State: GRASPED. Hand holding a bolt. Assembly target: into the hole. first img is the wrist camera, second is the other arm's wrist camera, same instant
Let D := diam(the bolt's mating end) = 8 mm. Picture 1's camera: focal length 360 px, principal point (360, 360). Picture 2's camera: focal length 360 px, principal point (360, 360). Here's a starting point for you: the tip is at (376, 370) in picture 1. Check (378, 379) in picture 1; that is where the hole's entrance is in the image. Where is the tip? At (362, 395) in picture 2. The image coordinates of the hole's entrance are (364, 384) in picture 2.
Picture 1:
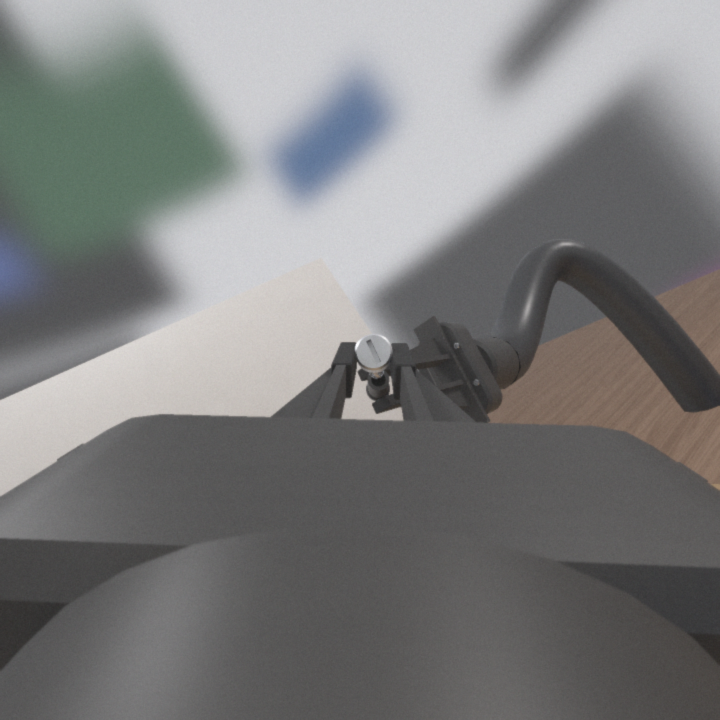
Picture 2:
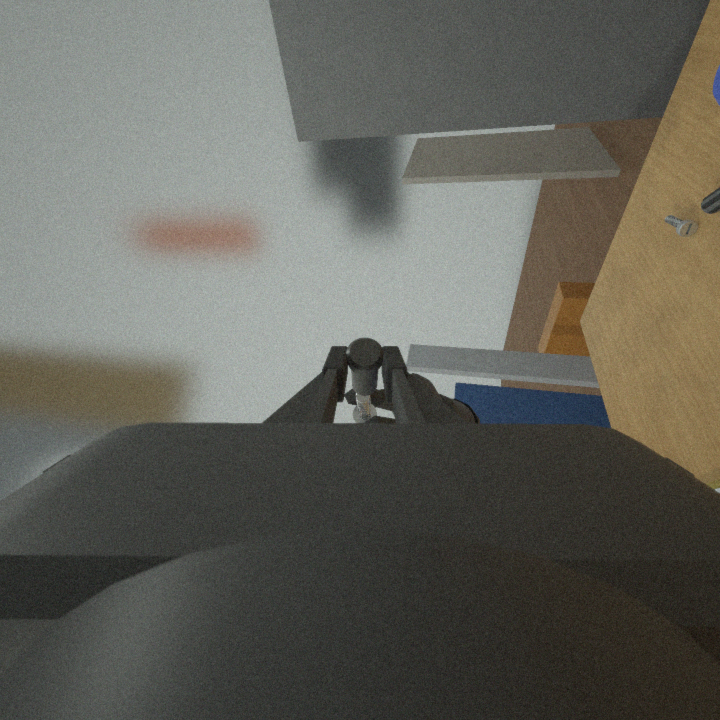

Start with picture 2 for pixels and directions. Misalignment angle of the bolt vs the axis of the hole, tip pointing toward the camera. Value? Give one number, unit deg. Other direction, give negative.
3
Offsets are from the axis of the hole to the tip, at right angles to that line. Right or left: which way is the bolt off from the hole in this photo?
It's off to the left.
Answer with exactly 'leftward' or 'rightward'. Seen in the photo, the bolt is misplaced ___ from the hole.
leftward
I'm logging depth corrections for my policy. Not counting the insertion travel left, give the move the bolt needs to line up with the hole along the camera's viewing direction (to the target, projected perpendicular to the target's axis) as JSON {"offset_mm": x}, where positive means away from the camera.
{"offset_mm": -0.9}
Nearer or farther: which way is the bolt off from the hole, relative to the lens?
Farther
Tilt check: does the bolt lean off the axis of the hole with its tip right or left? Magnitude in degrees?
Left, 2°
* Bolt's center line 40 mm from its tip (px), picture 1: (373, 352)
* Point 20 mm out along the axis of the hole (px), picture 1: (378, 371)
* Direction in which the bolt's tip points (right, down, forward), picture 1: [0.07, 0.22, 0.97]
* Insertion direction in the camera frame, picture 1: [0.04, 0.26, 0.96]
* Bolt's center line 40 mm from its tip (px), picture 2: (364, 415)
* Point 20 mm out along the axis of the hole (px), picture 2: (364, 398)
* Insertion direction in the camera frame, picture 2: [-0.01, -0.45, -0.89]
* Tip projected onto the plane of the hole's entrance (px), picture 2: (362, 382)
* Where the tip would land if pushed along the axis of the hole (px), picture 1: (376, 378)
